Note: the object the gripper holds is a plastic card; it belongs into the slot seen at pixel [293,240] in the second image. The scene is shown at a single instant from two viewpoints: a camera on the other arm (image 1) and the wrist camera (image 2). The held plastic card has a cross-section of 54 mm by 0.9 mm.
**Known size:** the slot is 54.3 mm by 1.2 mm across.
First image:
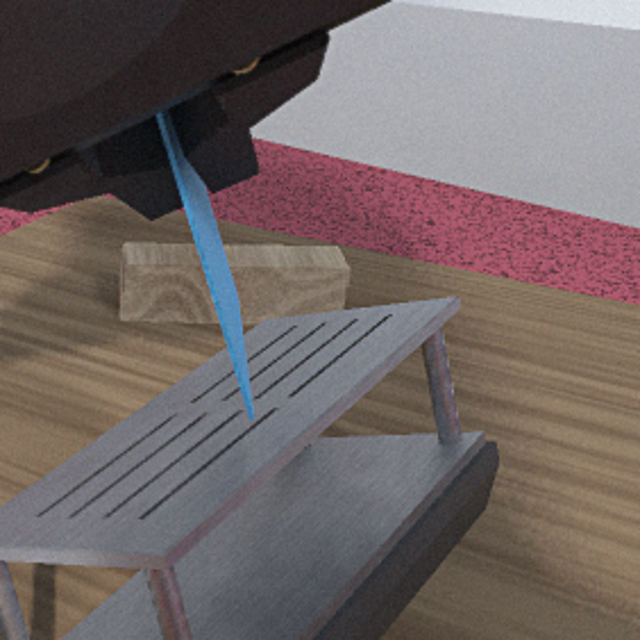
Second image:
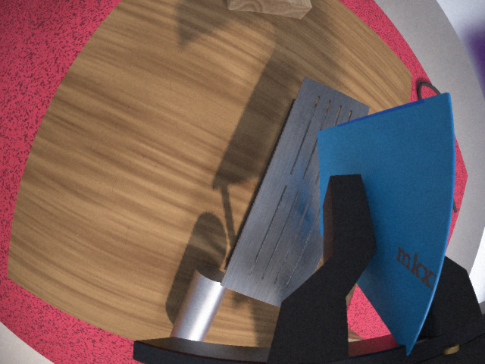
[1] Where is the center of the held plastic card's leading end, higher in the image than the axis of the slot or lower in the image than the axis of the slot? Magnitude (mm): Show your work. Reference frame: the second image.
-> Tip at (320, 184), slot at (293, 240)
Gap along the axis ≈ 10.4 mm
Pushed straight in, it lands at (315, 185)
Its miss has a component of 54.5 px up in the image
Scale that way ≈ 1.8 px/mm
Offset = 54.5 / 1.8 = 30.3 mm
Answer: Higher, 30.3 mm
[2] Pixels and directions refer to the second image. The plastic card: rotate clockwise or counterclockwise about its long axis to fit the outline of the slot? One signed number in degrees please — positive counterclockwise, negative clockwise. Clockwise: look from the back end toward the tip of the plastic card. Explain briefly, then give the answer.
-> Across its tip, its midline runs from (317, 134) to (320, 230)
Matched to the slot, that would run from (338, 138) to (300, 228)
So it's rolled about 27° counterclockwise
Answer: -27
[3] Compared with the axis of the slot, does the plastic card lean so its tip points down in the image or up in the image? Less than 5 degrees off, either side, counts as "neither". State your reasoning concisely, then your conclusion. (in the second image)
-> Tip at (320, 184)
50 mm back along its center line: (363, 207)
If it were straight, that would be at (367, 168)
The difference has a component of 38.2 px down in the image
At about 3.25 px/mm, that's 38.2 / 3.25 = 11.8 mm
Its back end leans asin(11.8 / 50) = 14° that way, so its tip points up in the image
Answer: Up
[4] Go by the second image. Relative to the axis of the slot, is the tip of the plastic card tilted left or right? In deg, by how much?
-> Right, 1 degree
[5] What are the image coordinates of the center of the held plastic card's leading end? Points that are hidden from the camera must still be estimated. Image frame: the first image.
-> (243, 354)
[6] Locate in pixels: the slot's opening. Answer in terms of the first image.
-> (177, 460)
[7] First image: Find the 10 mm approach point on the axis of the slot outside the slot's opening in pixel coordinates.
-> (165, 413)
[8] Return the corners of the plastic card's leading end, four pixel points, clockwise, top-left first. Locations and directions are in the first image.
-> (235, 302), (239, 301), (254, 416), (249, 417)
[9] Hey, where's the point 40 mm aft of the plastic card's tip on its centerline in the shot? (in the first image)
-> (192, 183)
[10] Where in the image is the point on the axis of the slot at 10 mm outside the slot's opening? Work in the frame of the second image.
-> (296, 243)
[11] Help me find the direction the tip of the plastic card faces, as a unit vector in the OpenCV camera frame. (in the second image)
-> [0.04, -0.14, 0.99]
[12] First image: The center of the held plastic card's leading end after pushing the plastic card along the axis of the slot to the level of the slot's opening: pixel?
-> (254, 400)
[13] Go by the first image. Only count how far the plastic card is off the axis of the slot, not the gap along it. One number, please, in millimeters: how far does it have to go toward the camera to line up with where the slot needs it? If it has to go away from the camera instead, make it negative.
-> +28.0 mm
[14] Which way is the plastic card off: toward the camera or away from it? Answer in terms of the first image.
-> Away from the camera, 28.0 mm.
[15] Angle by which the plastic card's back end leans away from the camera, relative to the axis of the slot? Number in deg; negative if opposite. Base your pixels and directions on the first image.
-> -13
